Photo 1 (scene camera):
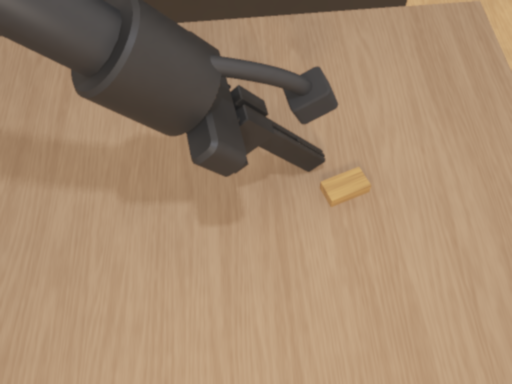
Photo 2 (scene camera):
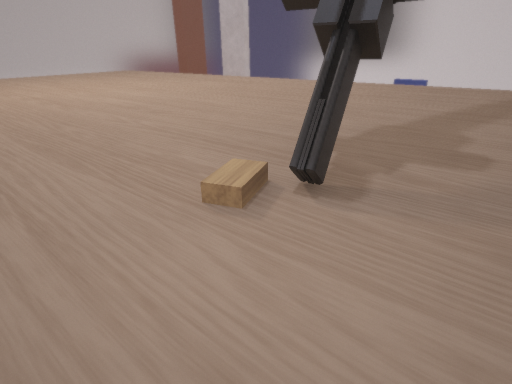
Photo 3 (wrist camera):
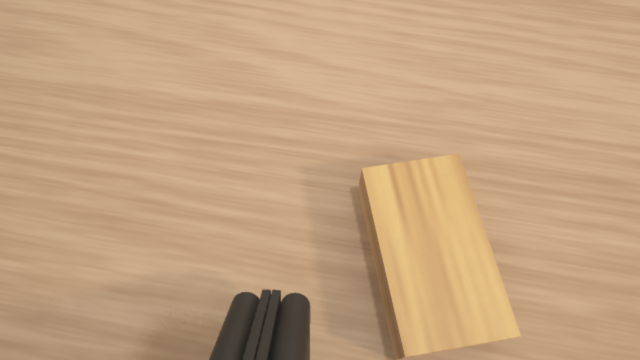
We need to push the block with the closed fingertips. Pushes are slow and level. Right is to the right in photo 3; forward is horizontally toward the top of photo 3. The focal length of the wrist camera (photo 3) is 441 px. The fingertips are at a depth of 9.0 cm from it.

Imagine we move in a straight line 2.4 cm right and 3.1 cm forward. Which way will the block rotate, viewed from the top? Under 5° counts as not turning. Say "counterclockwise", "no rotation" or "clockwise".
clockwise

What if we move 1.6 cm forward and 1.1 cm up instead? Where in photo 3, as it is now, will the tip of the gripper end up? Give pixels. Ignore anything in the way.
(270, 248)

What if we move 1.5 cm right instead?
(346, 339)
